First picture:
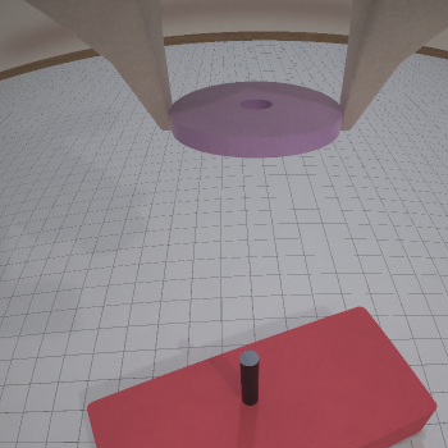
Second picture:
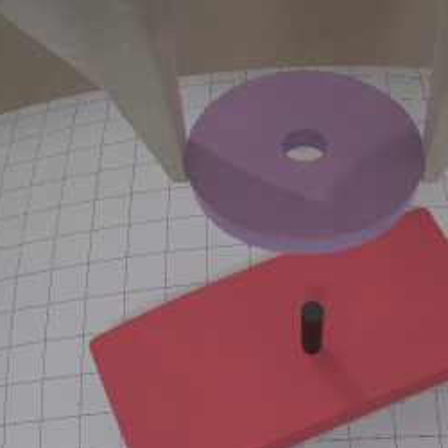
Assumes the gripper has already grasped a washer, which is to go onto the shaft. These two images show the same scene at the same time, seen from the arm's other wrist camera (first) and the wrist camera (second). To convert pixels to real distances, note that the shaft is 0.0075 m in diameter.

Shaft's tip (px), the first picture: (249, 358)
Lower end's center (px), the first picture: (255, 122)
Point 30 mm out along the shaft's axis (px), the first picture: (248, 304)
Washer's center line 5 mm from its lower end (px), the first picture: (255, 105)
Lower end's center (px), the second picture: (304, 162)
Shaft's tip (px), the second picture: (312, 311)
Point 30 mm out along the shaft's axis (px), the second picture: (313, 265)
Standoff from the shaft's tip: 0.088 m
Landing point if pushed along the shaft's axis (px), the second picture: (304, 339)
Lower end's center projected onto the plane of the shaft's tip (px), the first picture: (255, 337)
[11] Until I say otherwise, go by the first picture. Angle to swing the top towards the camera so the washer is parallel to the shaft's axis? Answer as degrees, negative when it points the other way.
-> 0.0
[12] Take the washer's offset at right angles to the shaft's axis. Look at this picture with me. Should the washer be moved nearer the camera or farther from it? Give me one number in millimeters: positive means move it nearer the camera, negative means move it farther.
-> +10 mm
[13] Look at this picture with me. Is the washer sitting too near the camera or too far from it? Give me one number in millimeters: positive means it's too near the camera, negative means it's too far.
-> -10 mm
